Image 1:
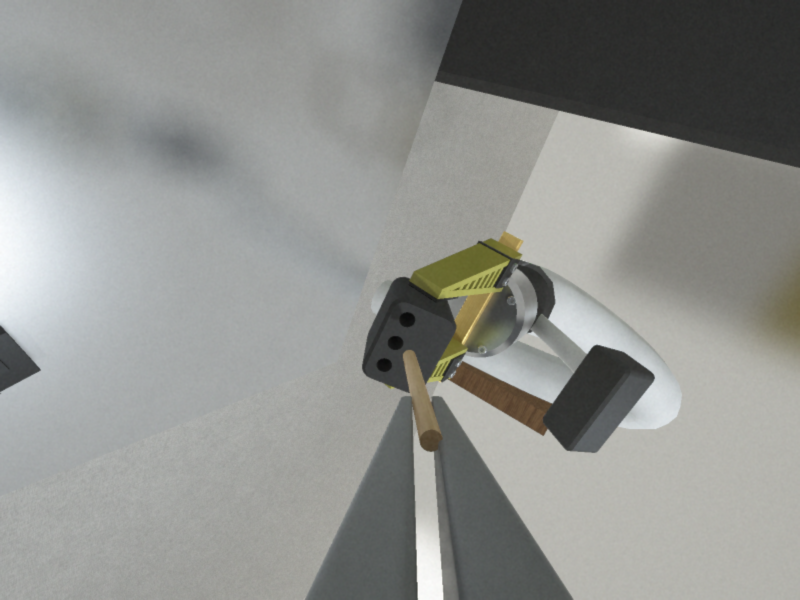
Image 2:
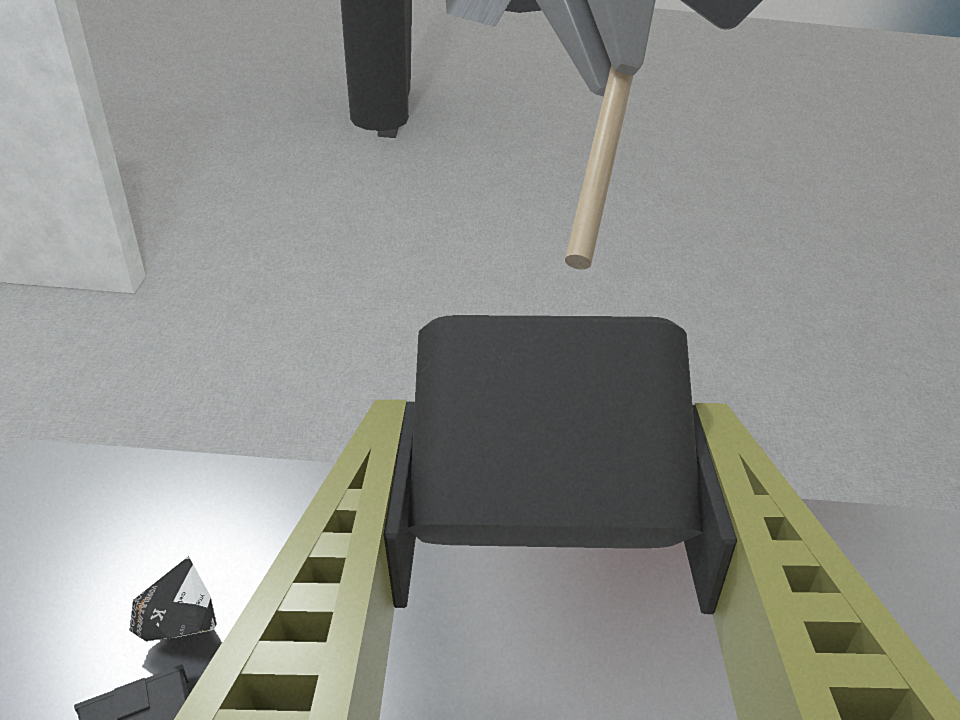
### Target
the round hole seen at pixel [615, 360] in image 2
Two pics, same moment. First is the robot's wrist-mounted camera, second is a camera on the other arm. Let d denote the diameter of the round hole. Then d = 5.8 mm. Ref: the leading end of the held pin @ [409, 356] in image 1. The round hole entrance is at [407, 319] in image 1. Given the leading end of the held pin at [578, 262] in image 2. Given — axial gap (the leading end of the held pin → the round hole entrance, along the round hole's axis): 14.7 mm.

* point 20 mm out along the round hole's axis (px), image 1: [408, 346]
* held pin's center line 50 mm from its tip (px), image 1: [428, 430]
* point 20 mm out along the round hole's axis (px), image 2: [610, 241]
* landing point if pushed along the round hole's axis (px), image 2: [580, 353]
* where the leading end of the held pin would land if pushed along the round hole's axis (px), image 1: [408, 335]

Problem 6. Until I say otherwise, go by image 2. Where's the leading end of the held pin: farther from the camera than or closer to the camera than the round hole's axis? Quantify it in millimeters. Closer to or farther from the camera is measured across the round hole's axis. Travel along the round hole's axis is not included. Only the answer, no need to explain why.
closer, 3.7 mm

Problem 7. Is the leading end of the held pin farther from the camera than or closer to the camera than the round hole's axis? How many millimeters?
closer, 3.7 mm

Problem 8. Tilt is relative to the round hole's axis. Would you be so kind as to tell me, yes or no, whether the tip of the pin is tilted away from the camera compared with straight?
No

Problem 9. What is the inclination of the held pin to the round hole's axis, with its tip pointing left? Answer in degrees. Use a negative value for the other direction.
12

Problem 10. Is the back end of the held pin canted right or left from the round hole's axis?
right

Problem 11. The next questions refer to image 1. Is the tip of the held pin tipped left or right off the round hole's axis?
left

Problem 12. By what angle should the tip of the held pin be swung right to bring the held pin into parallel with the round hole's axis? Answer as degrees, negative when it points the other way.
3
